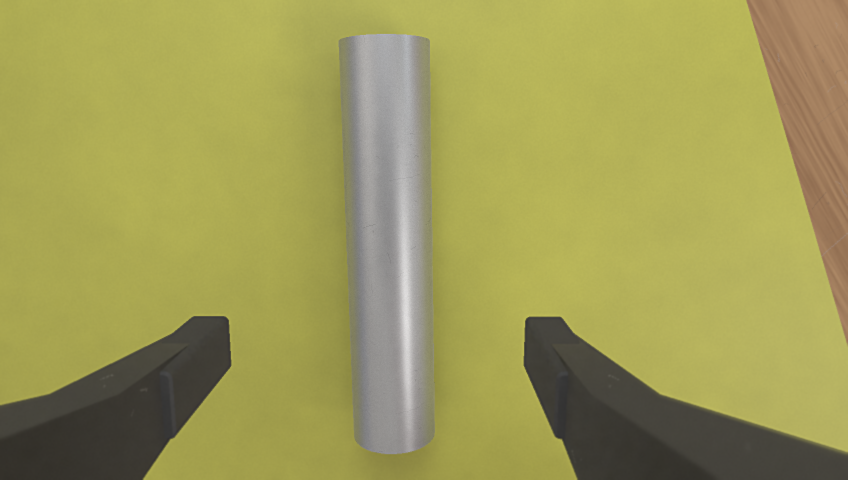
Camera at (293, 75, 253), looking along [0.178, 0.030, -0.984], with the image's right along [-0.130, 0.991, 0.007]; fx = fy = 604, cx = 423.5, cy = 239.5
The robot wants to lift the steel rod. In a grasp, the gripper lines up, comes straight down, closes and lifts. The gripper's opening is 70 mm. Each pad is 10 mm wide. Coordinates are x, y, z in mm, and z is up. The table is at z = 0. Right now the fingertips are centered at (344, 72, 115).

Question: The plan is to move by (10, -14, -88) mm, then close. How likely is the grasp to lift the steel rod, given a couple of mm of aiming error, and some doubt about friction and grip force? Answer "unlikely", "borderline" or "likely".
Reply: unlikely

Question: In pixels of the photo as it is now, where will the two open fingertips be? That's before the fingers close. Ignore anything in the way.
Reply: (262, 281) and (444, 282)

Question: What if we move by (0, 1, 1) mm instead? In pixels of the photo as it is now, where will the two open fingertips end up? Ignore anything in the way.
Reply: (234, 343) and (528, 344)

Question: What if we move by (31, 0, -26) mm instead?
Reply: (251, 413) and (492, 413)
